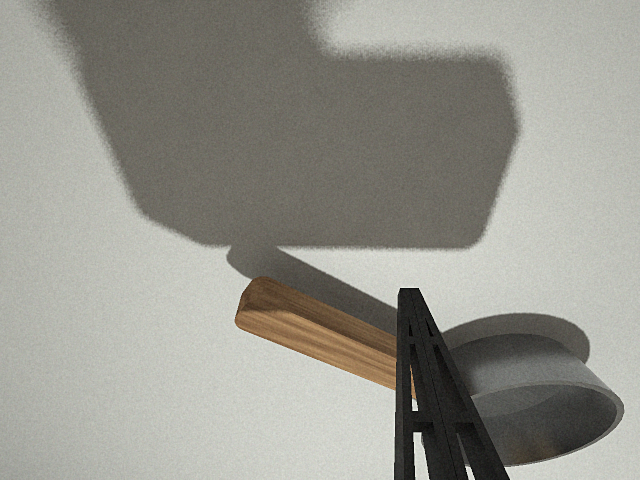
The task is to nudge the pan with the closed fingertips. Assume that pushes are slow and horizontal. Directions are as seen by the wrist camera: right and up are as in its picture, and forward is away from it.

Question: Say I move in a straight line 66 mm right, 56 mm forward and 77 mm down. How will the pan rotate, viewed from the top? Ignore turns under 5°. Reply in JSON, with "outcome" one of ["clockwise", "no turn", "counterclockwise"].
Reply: {"outcome": "no turn"}

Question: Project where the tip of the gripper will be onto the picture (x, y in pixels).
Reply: [493, 405]

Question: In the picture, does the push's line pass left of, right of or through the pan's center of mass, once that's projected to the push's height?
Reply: Through it

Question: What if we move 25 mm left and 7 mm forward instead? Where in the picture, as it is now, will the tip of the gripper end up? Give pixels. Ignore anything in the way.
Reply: [346, 289]

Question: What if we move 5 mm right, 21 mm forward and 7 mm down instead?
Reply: [406, 300]

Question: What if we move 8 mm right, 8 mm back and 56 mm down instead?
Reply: [434, 436]
